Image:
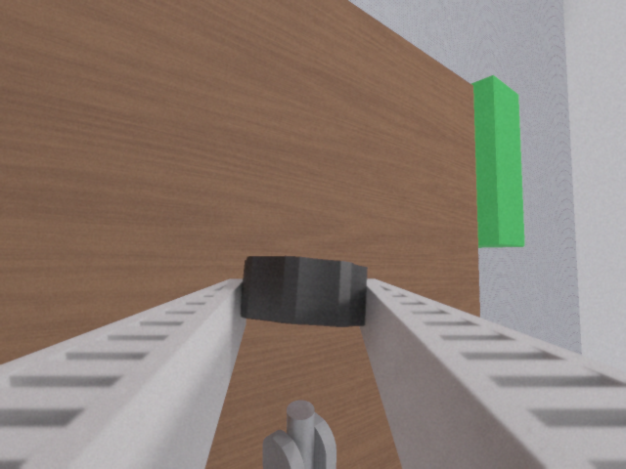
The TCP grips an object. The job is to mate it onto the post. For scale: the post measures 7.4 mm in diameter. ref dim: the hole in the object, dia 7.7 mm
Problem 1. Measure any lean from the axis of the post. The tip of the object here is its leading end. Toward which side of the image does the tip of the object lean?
Left
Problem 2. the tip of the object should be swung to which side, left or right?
right
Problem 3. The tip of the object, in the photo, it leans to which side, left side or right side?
left
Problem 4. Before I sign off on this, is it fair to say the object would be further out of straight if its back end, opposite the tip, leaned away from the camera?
Yes
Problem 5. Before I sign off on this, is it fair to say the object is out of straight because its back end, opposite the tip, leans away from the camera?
Yes
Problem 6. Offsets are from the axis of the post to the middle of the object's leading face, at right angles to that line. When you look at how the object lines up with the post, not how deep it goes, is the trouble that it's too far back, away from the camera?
No
